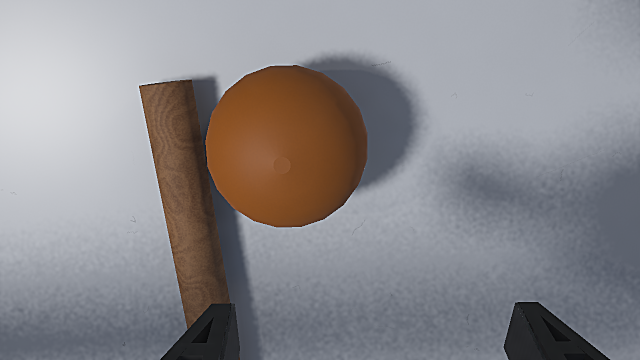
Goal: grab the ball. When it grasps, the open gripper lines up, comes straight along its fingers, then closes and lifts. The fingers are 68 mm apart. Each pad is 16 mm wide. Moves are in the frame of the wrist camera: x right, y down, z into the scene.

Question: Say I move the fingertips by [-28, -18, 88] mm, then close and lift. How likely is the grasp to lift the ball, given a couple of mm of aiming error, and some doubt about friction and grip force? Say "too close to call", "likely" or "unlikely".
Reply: unlikely

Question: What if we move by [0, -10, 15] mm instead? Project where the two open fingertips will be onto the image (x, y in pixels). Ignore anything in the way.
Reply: [246, 275] and [488, 274]

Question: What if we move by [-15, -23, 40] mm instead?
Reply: [211, 220] and [416, 219]

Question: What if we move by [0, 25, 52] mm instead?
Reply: [261, 354] and [453, 353]
